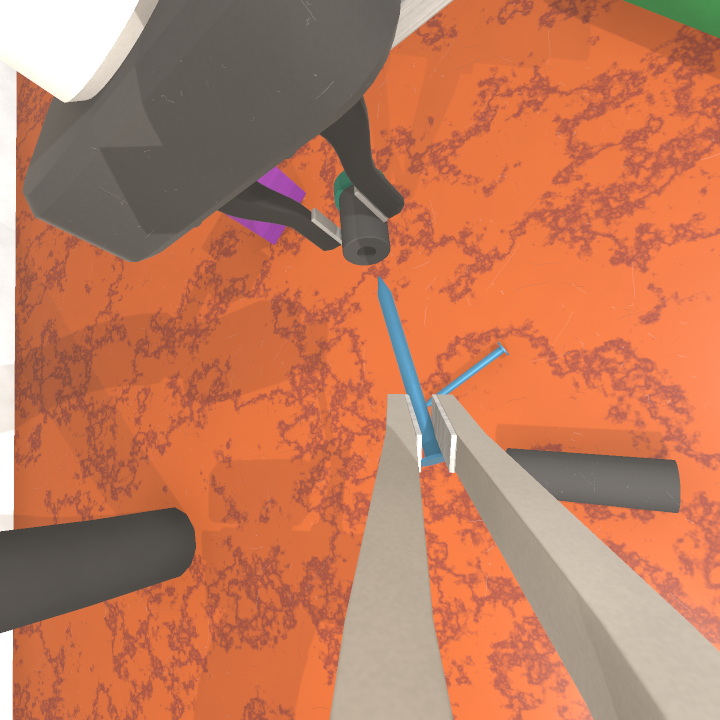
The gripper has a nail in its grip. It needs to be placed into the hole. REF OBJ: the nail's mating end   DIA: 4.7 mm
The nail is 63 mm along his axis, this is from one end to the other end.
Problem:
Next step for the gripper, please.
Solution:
Swing the nail's back end 9° left, pivoting on its tip. Shift the nail 3.3 mm left. Then push it straight in.
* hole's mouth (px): [366, 252]
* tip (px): [379, 276]
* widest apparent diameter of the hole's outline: 19 px
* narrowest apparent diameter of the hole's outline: 11 px
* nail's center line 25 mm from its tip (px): [399, 342]
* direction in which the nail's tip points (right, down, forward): [-0.22, -0.89, 0.39]
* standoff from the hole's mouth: 10.1 mm
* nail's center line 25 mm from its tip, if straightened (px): [386, 345]
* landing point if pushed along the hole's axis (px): [376, 251]
